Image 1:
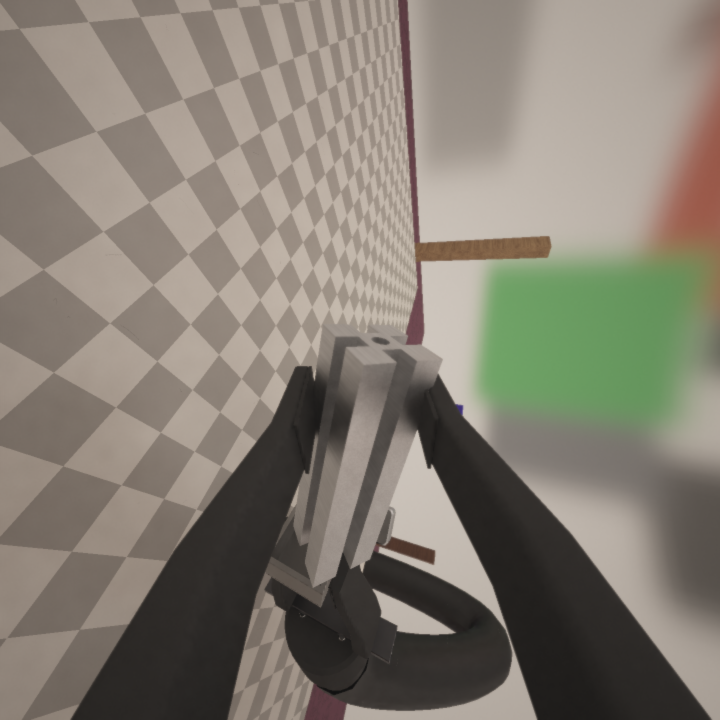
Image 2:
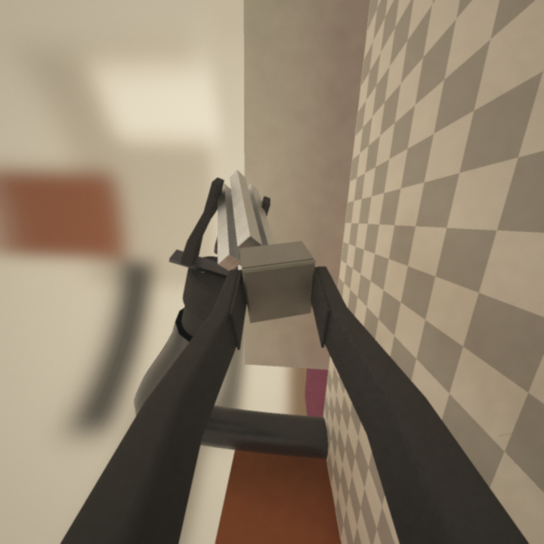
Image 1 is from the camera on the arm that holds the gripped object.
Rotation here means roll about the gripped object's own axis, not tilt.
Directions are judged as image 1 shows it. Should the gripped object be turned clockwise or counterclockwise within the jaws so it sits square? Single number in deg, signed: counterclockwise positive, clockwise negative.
-28
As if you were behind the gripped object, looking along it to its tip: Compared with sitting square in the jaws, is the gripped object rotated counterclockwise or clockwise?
counterclockwise
